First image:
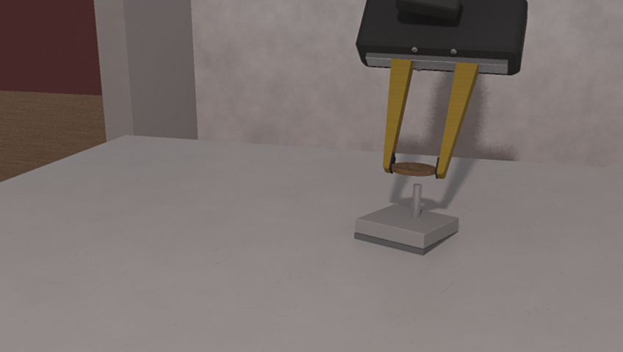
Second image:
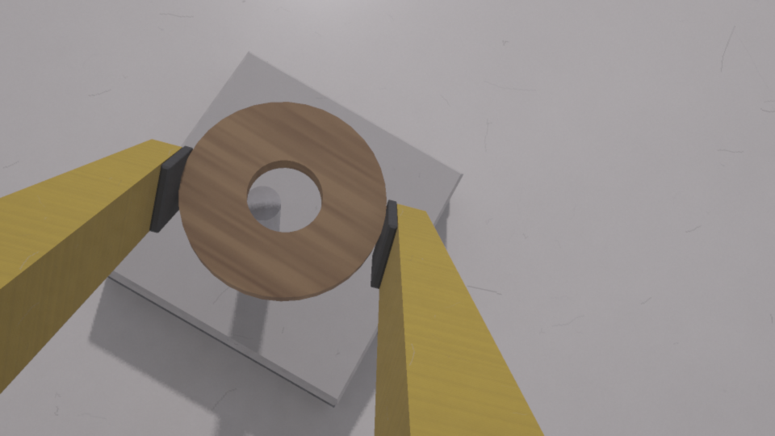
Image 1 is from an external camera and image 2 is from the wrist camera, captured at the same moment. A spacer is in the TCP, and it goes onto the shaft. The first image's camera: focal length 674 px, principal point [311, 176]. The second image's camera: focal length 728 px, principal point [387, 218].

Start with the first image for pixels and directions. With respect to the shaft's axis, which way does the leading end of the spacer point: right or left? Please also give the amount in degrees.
0°
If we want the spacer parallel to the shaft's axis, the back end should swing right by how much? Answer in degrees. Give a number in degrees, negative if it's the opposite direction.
0
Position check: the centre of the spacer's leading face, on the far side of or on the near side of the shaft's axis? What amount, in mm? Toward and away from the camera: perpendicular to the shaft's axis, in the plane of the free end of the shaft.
3 mm to the far side
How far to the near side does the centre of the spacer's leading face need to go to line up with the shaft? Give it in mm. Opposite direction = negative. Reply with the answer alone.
3
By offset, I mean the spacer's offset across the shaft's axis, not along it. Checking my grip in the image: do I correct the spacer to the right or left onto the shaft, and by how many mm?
Right, 4 mm
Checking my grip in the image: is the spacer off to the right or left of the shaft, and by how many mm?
Left, 4 mm
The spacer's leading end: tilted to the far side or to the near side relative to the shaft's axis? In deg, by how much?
0°
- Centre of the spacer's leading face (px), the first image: [413, 171]
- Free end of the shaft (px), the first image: [417, 184]
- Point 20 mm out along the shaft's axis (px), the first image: [419, 160]
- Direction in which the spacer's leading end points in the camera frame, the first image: [-0.04, 0.97, 0.22]
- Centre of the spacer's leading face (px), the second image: [284, 202]
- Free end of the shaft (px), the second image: [262, 203]
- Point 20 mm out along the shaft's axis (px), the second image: [261, 168]
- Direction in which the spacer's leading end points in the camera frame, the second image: [-0.16, 0.29, 0.95]
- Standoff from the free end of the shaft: 10 mm
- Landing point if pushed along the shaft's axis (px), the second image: [283, 218]
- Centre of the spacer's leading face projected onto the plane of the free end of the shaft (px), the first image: [412, 183]
